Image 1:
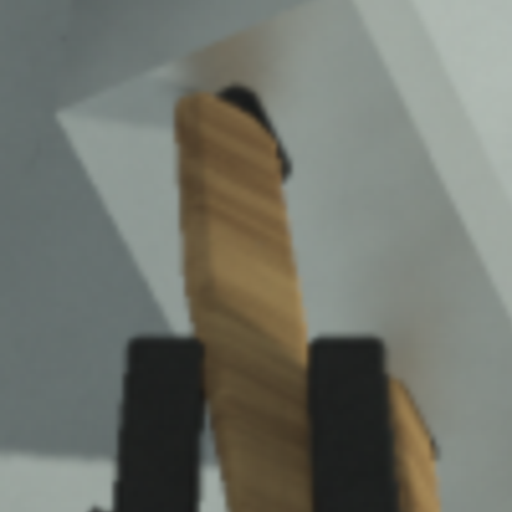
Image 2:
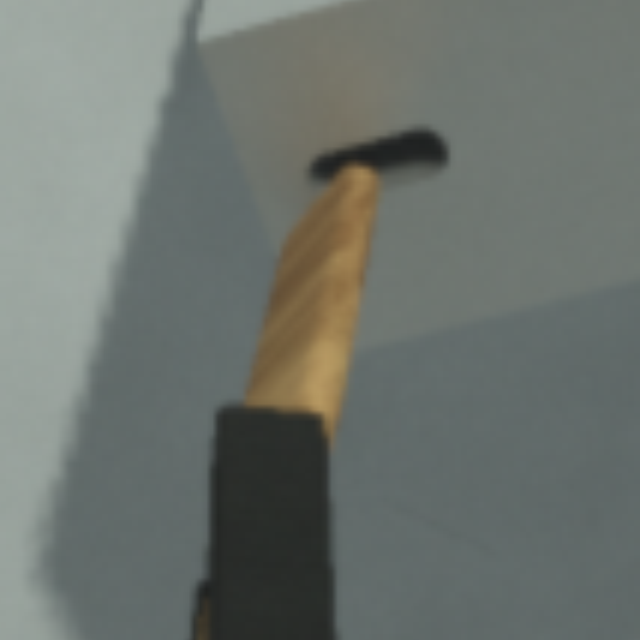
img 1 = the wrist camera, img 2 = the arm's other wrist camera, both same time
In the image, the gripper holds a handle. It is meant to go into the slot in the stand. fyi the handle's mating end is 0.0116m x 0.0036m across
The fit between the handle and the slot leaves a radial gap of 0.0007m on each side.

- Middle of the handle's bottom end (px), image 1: (222, 112)
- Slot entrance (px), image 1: (252, 137)
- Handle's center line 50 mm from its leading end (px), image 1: (254, 383)
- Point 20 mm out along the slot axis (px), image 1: (258, 244)
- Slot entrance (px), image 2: (377, 165)
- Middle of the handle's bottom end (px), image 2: (336, 195)
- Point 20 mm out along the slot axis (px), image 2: (374, 289)
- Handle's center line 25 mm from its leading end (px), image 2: (303, 345)
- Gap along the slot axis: 0.6 mm
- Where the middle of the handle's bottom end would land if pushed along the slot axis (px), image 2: (336, 192)
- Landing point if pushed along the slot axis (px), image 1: (222, 109)

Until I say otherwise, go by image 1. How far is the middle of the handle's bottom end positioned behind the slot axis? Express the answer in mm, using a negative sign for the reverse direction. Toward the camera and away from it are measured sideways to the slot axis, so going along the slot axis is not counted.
-3.5

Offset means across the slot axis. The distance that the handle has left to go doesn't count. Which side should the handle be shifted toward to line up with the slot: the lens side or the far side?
the far side

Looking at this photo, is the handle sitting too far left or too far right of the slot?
It's sitting too far left.

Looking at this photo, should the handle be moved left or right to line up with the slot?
It should be moved right.

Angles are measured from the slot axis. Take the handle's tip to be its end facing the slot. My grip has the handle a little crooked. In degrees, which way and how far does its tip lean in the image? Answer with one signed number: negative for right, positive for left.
2°

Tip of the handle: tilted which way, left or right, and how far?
2° to the left

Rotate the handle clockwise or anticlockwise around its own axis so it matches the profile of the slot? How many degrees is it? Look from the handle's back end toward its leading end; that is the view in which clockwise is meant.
Clockwise, 34°

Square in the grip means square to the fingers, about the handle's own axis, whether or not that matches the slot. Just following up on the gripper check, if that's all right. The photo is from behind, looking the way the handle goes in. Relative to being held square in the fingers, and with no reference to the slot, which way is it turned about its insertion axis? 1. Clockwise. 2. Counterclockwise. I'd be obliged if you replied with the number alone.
1

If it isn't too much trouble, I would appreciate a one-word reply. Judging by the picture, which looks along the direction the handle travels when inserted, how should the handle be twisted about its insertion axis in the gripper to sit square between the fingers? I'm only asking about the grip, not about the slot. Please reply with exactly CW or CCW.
CCW

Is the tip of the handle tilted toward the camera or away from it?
away

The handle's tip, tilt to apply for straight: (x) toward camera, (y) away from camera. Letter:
x

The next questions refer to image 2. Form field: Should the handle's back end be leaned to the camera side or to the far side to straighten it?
The back end should be leaned 2° to the far side.

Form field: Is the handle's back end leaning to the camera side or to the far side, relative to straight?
The back end leans 2° to the camera side.
